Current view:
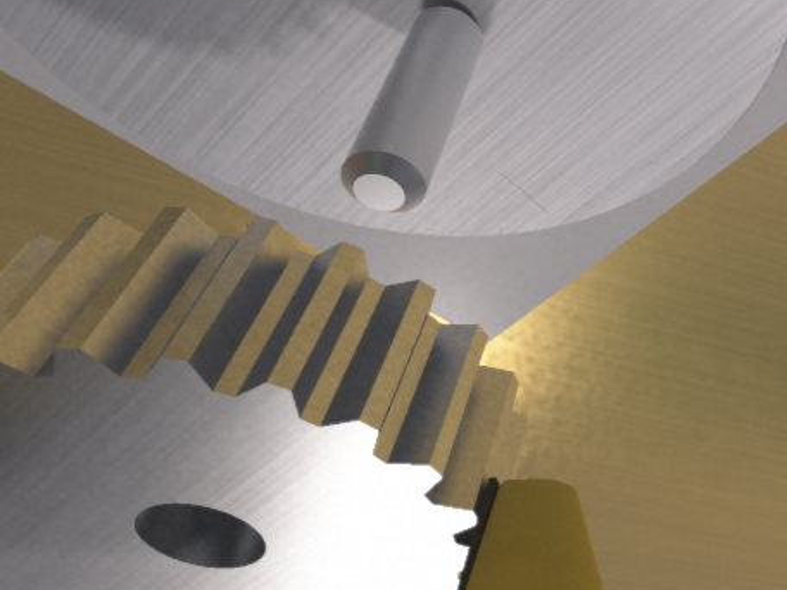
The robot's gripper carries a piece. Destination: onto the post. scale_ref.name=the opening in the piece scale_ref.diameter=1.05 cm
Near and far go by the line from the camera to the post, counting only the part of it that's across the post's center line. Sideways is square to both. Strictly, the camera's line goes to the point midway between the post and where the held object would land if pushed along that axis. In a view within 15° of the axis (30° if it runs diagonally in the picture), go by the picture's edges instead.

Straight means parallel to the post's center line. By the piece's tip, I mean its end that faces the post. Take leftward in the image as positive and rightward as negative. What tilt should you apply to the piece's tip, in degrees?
3°
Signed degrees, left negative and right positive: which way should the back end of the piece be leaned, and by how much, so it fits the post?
+3°
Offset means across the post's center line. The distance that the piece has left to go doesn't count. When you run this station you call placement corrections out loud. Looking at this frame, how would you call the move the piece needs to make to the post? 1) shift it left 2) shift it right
2
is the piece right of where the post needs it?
no
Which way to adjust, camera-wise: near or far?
Near.
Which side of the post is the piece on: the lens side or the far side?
the far side
